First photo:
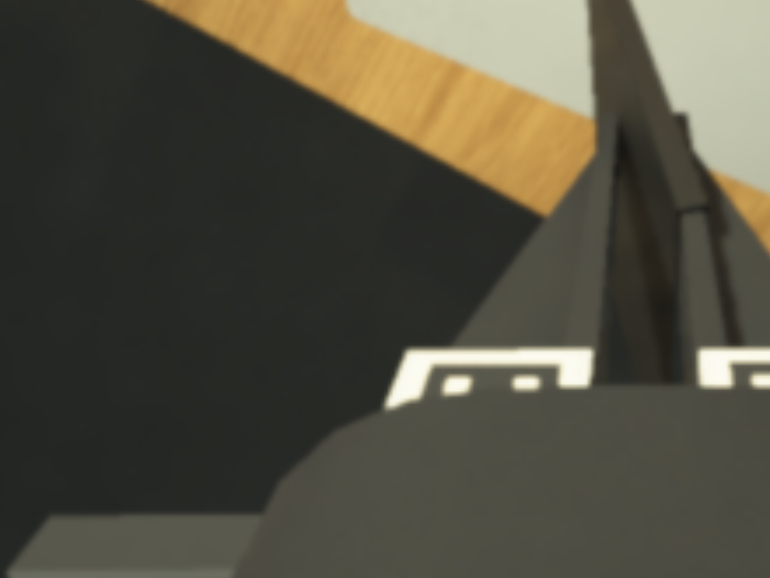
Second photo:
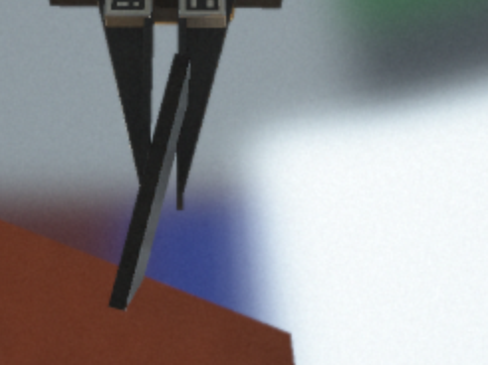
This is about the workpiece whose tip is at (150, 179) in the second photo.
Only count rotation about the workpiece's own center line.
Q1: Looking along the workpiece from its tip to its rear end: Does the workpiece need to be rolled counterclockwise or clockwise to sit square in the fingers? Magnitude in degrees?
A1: counterclockwise, 14.1°

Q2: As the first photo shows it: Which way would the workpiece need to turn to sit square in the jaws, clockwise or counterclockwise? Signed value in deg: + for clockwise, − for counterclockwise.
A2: 14.1

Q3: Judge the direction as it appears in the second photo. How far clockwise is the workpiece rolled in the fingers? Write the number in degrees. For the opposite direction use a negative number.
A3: 14.1

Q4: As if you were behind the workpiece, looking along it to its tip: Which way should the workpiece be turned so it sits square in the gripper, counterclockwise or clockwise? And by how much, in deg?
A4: clockwise, 14.1°
